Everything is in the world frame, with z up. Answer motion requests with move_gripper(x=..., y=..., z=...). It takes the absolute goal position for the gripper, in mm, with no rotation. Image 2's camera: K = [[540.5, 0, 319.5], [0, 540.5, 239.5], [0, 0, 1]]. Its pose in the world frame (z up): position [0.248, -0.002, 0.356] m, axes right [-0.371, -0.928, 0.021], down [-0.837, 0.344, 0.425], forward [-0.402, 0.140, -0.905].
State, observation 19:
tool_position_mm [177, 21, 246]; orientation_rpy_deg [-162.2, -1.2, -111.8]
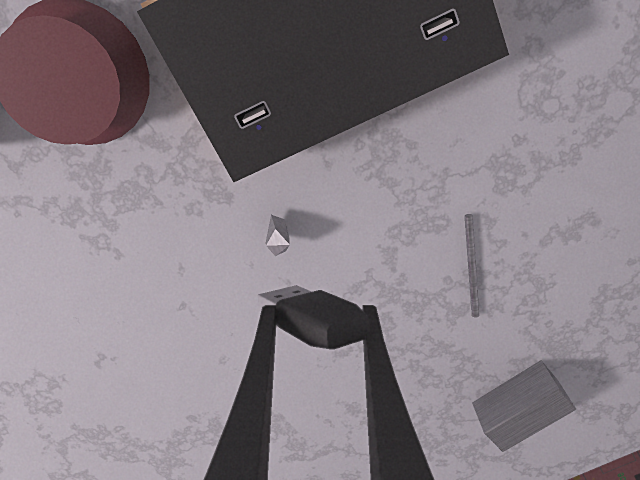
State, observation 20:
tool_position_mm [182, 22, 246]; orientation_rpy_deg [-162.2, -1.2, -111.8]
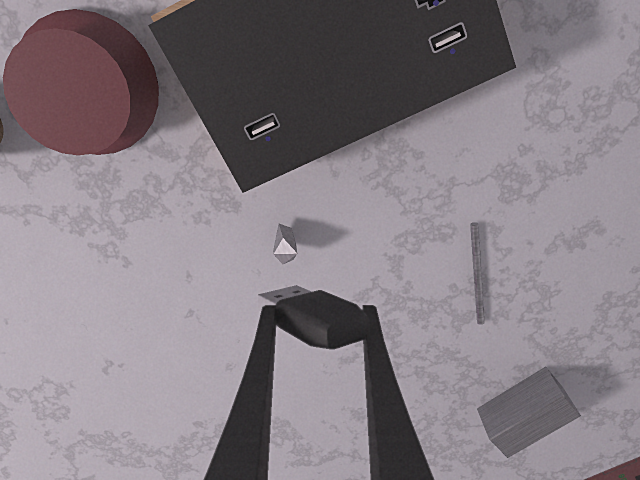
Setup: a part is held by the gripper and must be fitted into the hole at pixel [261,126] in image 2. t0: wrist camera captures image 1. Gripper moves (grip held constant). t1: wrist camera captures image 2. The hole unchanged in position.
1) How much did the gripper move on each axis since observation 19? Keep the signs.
[5, 1, 0]
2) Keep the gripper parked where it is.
move_gripper(x=182, y=22, z=246)
